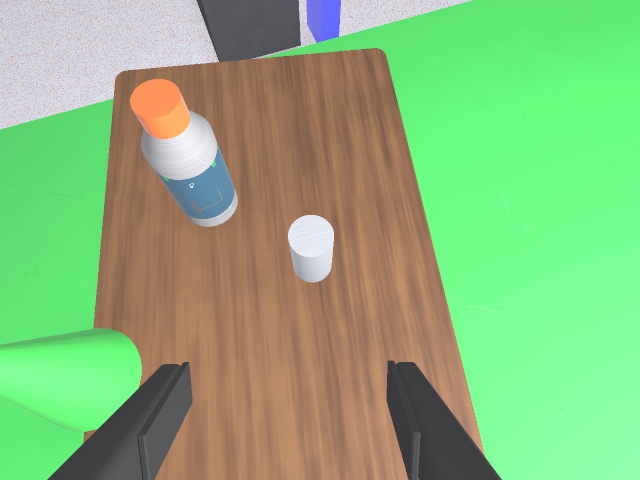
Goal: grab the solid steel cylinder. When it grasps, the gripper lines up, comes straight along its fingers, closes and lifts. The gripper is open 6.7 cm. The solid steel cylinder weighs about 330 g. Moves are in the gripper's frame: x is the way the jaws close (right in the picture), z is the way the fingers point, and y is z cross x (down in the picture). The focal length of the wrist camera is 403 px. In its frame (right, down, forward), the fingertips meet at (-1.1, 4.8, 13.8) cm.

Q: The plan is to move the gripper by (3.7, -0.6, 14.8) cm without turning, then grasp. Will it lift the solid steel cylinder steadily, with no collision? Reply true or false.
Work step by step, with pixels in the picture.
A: Open fingertips: (308, 253) and (404, 253)
Their height above the table: 4.1 cm
Way in: a finger hits the solid steel cylinder at (306, 256).
Answer: false

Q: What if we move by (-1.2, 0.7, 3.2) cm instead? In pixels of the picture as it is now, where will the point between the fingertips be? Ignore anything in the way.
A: (265, 354)

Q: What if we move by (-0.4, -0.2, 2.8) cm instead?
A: (283, 338)
